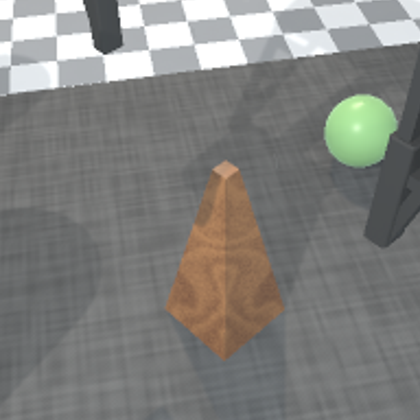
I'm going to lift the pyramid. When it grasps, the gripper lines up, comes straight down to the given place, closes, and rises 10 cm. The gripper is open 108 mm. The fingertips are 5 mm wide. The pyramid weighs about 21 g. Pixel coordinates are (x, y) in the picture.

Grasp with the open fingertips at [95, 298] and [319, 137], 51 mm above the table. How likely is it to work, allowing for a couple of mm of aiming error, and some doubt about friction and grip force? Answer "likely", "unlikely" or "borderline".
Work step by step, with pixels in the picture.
Way in: clear.
The fingers overlap it by 24 mm from their tips.
Width at the pads: 14 mm
Once gripped, the pads press on it about 10° from head-on.
Weight: about 21 g
Center of mass: [224, 274], 5 mm horizontally from the middle of where it's gripped
The pads can hold that.
Answer: likely
